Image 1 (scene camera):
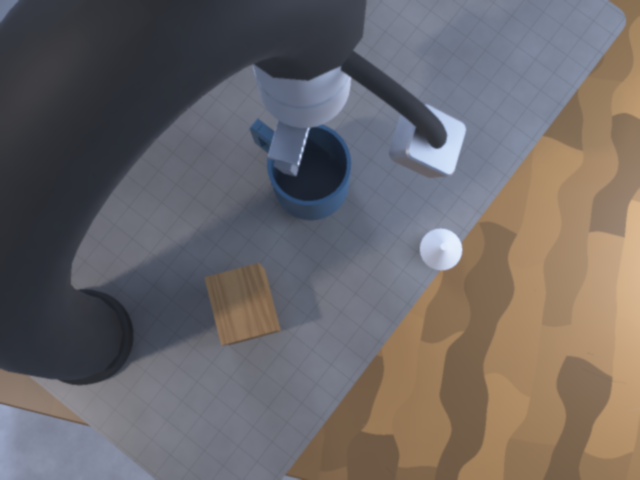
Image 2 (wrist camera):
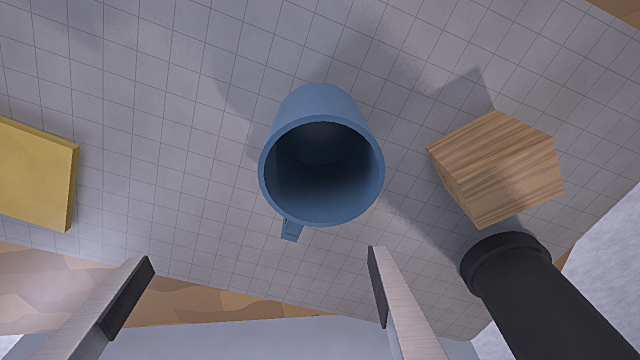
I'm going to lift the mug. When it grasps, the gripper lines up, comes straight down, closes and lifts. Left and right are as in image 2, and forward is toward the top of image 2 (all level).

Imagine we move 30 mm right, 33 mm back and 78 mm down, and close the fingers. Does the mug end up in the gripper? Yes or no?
Yes

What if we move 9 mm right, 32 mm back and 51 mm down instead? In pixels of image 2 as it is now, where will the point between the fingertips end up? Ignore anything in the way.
(292, 236)

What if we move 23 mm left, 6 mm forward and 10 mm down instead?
(210, 234)

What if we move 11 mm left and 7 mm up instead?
(230, 271)

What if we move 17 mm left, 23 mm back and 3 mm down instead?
(229, 291)

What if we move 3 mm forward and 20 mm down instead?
(265, 224)

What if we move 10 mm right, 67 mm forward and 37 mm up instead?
(243, 142)

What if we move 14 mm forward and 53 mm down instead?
(272, 171)

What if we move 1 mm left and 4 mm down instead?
(258, 253)
